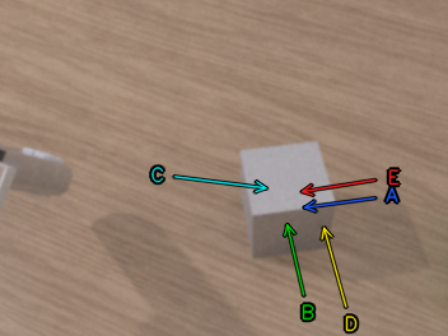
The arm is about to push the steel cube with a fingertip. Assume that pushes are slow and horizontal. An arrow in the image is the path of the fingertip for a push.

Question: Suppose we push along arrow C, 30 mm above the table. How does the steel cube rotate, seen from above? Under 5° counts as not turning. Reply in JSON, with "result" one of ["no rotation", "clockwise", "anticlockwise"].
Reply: {"result": "no rotation"}
